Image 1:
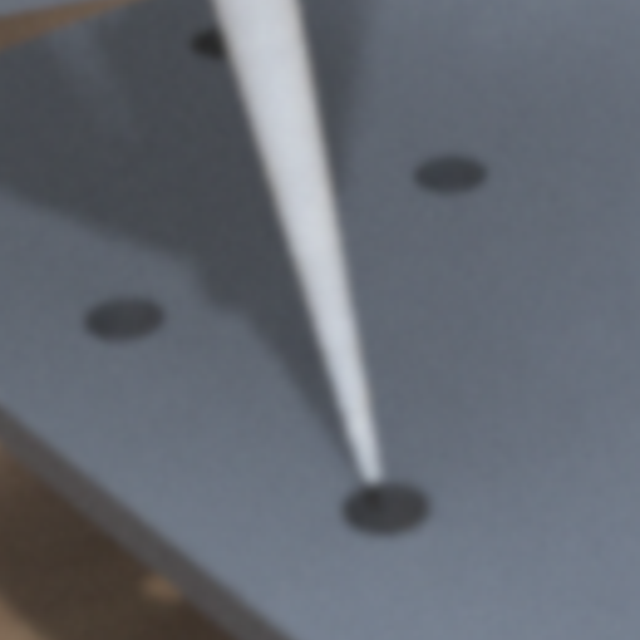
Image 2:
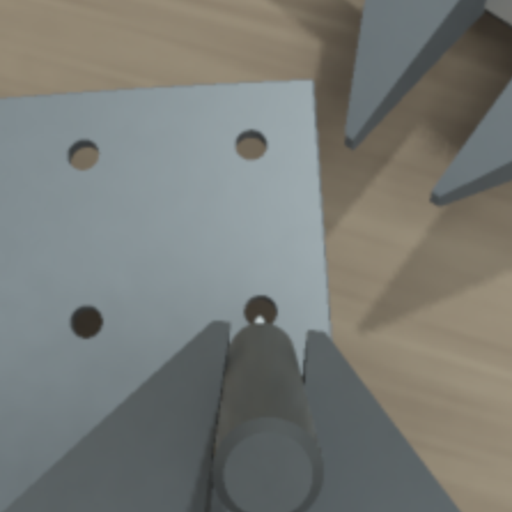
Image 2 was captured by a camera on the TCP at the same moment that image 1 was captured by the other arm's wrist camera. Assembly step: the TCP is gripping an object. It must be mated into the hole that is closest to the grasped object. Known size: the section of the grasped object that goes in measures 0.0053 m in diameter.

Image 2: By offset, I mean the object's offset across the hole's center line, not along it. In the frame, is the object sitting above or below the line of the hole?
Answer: Below
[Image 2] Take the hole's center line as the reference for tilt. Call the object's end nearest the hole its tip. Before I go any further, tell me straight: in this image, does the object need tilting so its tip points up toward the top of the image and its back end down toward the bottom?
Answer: No
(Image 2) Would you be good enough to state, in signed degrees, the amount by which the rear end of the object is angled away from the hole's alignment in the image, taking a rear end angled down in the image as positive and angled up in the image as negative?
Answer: +17°
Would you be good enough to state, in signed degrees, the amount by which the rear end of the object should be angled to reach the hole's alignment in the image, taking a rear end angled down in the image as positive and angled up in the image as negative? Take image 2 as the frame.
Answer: -17°
